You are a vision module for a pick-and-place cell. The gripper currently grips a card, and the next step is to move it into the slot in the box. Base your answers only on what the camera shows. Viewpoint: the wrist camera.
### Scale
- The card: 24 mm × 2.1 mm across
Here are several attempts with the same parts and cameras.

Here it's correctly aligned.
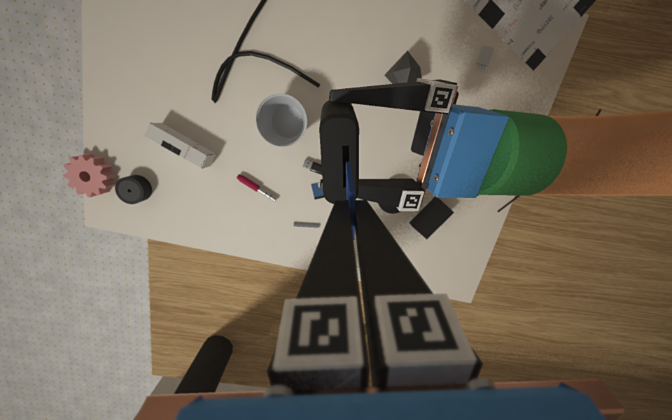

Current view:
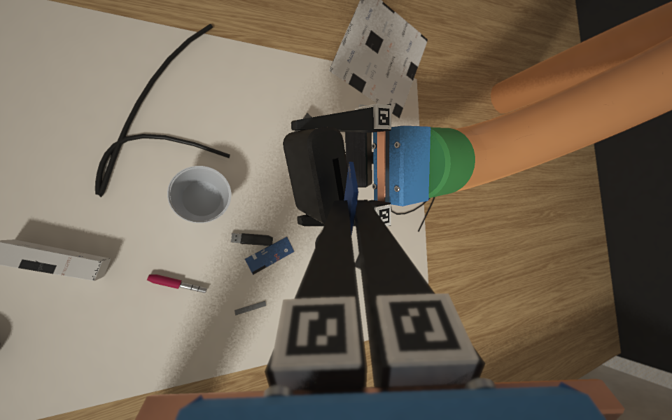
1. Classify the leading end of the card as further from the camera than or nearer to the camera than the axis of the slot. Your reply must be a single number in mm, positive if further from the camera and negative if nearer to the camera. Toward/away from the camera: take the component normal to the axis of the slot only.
-2.0
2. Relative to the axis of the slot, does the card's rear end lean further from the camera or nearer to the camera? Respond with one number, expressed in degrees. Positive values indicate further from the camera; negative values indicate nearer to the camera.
-21
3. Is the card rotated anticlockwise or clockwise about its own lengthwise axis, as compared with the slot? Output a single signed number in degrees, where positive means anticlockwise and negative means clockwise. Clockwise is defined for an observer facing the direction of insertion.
-11
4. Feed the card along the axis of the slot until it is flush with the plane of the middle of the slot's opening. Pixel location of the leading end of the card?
[336, 180]

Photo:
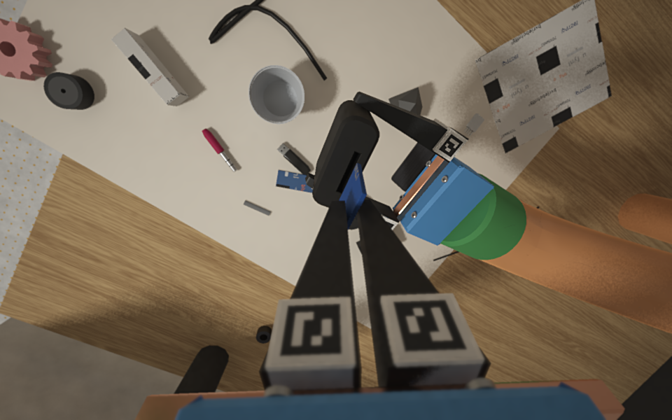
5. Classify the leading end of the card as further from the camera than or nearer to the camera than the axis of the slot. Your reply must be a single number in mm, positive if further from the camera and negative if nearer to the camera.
0.4
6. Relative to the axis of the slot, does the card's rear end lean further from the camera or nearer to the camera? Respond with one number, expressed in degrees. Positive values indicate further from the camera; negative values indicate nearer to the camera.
0
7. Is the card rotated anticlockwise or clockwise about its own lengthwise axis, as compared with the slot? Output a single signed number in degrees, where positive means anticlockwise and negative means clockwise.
0
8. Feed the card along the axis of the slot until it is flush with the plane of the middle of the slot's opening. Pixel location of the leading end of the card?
[348, 174]

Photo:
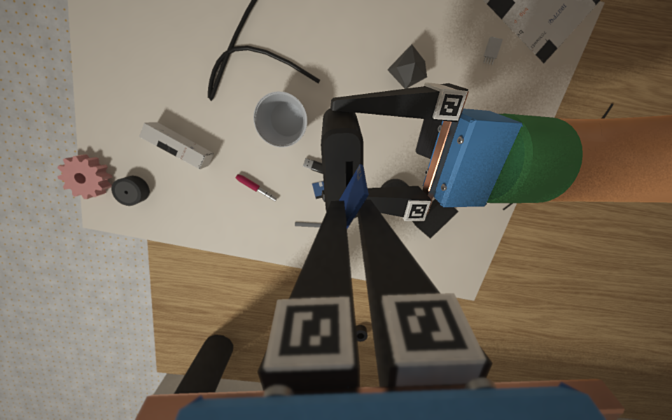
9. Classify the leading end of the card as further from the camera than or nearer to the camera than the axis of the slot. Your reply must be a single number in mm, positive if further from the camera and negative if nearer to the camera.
-3.7
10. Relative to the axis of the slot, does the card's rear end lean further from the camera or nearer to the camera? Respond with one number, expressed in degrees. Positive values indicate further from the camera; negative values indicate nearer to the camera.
-4
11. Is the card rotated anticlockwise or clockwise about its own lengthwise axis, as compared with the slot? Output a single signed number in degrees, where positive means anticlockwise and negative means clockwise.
-29
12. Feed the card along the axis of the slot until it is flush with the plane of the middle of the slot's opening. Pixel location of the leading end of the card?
[349, 177]

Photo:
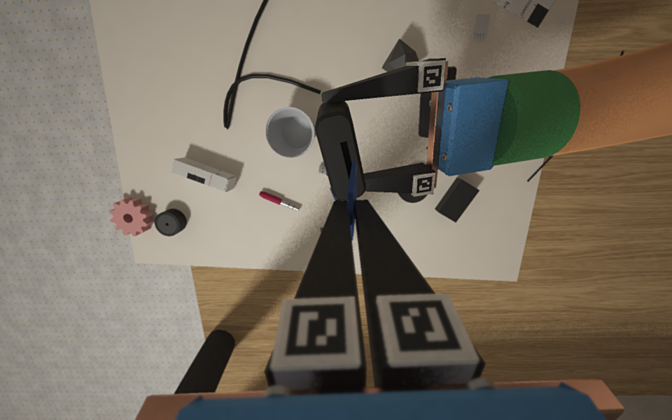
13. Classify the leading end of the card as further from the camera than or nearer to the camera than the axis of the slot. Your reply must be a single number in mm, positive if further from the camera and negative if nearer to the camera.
1.2
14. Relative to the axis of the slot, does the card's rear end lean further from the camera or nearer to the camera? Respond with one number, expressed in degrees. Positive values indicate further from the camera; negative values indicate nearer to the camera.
0
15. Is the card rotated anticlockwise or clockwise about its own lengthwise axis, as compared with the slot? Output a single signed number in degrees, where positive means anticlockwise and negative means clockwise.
-12
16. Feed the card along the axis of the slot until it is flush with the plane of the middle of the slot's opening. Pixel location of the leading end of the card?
[351, 164]

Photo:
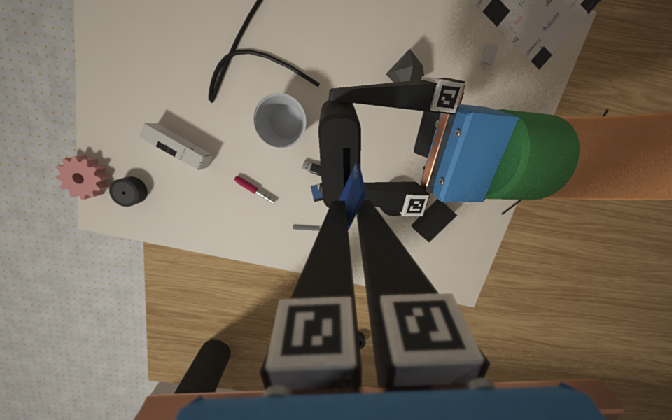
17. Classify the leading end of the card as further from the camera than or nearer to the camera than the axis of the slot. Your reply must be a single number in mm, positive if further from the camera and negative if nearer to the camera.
2.2
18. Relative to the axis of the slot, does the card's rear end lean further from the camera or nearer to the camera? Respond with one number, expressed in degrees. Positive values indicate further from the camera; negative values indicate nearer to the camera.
0
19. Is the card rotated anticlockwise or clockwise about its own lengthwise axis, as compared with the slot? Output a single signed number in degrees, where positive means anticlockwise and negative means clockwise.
-23
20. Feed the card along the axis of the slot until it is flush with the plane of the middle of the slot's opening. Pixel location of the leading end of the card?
[347, 175]

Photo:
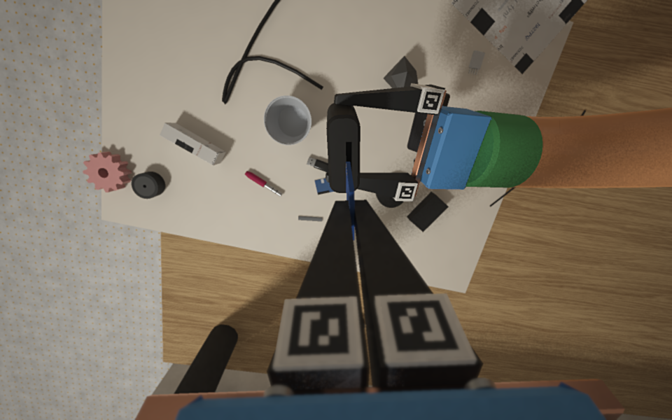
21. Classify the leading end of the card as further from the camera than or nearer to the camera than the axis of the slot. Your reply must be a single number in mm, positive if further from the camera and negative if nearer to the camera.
-7.1
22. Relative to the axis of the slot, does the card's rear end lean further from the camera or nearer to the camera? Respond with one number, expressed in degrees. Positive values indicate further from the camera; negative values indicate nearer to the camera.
0
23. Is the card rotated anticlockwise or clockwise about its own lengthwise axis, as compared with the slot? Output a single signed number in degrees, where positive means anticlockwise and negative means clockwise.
0
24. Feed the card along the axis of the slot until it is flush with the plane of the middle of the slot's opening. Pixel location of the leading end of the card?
[344, 151]

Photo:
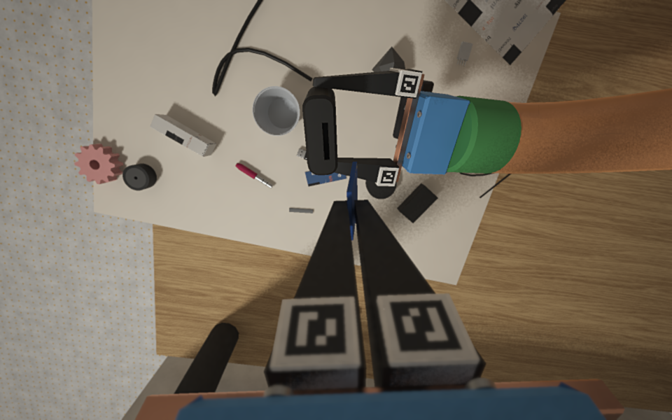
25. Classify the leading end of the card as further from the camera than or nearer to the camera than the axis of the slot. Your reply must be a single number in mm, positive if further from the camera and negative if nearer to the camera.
4.1
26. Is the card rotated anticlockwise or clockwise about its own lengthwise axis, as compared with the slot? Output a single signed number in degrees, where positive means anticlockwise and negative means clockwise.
1
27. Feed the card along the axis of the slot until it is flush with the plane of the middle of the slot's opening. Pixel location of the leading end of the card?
[349, 146]
